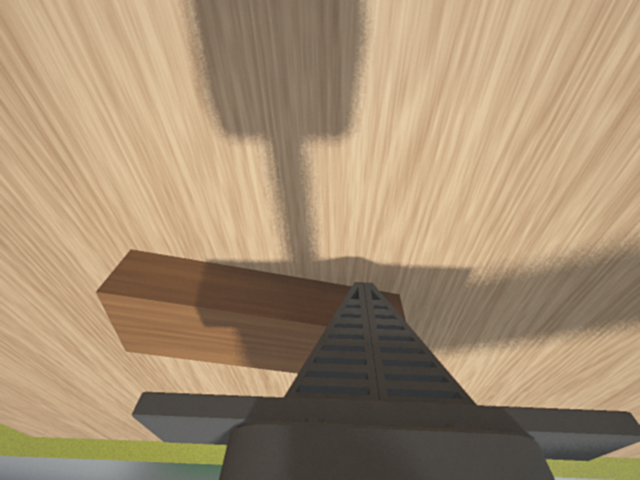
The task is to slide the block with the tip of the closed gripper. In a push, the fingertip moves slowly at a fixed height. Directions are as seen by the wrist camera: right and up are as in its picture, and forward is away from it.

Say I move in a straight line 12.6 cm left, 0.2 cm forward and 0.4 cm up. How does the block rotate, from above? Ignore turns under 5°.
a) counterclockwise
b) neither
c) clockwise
b
